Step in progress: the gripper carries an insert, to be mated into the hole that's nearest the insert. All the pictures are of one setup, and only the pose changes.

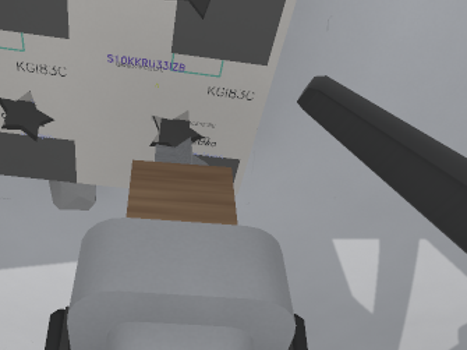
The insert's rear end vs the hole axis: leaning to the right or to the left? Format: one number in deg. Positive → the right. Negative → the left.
0
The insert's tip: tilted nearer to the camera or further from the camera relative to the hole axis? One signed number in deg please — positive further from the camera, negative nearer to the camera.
6
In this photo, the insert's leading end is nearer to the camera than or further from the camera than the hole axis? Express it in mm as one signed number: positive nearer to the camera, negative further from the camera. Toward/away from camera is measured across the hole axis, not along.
3.6
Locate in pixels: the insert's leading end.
(178, 161)
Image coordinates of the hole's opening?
(175, 134)
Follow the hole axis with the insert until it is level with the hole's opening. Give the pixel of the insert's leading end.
(179, 124)

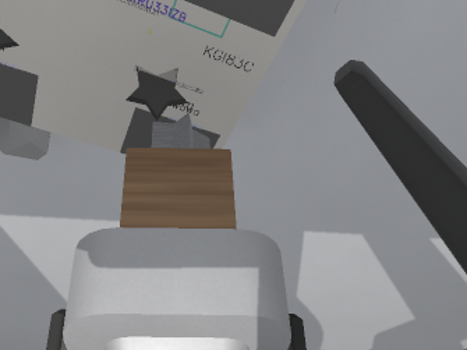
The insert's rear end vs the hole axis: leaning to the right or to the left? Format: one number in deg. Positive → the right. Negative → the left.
0
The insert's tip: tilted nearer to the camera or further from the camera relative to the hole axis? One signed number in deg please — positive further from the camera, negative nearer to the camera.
1
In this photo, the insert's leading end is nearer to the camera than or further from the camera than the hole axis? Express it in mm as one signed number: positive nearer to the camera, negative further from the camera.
-5.2
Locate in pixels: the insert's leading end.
(178, 136)
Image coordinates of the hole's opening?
(157, 92)
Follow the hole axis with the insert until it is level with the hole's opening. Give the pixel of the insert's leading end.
(179, 109)

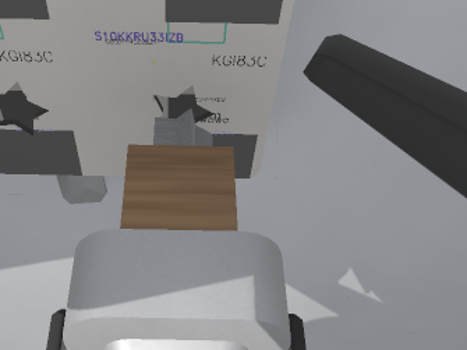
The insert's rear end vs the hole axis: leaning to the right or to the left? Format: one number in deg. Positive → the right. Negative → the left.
0
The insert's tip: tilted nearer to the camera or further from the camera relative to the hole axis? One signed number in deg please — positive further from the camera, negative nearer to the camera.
0
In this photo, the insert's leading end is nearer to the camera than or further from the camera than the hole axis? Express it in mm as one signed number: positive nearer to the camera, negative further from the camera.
0.0
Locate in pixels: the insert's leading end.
(180, 132)
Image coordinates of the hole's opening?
(181, 113)
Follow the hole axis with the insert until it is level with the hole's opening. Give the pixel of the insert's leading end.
(181, 113)

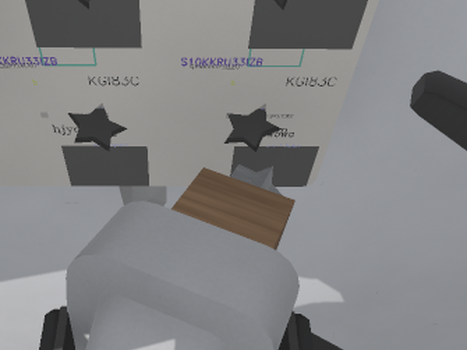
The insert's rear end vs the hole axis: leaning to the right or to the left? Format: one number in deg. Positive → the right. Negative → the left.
-19
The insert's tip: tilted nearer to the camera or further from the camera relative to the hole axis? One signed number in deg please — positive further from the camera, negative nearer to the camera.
21
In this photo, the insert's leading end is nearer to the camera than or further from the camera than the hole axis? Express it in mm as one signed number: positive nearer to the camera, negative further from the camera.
-5.0
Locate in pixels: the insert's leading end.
(257, 186)
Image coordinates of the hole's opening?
(250, 129)
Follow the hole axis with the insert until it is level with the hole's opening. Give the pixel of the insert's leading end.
(252, 141)

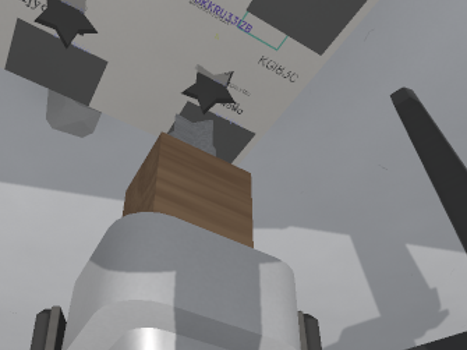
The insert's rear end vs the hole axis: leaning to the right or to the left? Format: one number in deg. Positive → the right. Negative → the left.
-2
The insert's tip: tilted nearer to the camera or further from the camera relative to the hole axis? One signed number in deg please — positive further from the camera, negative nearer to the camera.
2
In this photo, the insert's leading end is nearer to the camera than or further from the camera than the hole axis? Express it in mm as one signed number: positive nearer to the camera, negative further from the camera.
6.1
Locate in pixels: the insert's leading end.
(189, 136)
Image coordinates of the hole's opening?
(210, 90)
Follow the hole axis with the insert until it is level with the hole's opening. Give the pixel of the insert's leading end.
(190, 72)
